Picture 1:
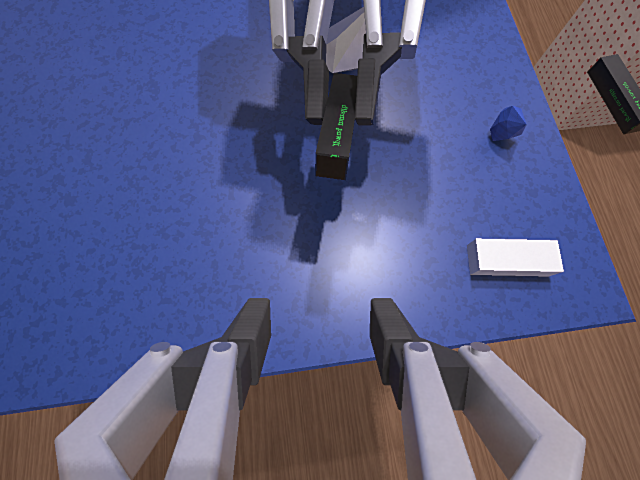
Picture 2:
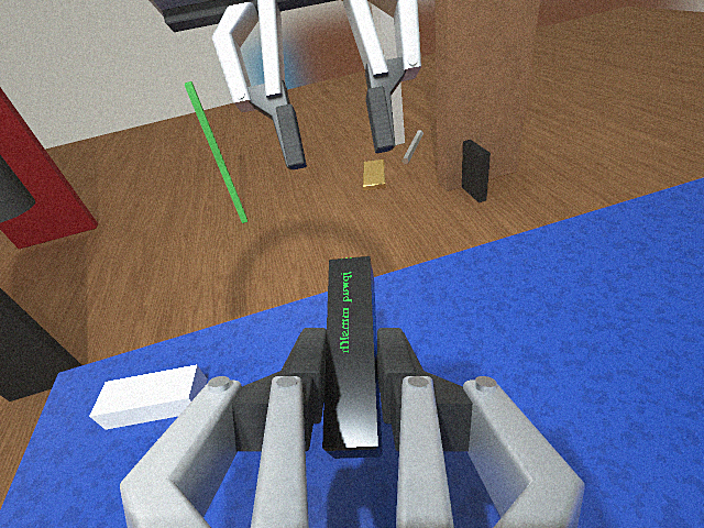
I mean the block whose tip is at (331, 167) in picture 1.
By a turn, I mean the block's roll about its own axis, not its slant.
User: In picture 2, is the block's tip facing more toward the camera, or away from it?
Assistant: Away

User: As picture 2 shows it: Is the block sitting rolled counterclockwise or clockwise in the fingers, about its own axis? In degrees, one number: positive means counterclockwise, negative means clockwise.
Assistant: 8

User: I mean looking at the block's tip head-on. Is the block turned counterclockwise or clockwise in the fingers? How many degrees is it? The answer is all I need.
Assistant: 8° clockwise

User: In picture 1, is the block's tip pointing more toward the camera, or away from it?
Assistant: Toward

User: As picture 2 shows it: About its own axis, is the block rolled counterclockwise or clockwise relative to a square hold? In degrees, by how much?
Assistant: 8° counterclockwise
